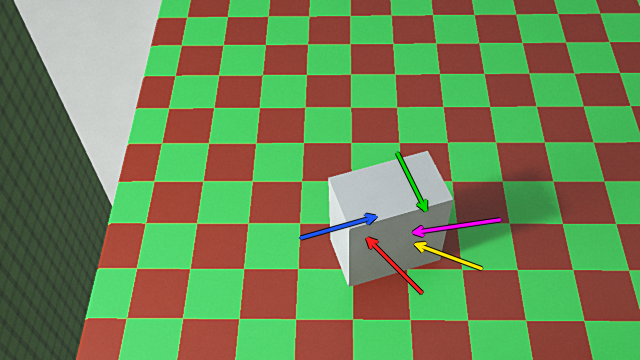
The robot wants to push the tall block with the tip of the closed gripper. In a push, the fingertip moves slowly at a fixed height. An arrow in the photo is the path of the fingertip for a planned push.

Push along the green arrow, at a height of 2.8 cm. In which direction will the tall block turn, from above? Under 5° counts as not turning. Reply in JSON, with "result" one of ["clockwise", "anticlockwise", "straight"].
{"result": "clockwise"}
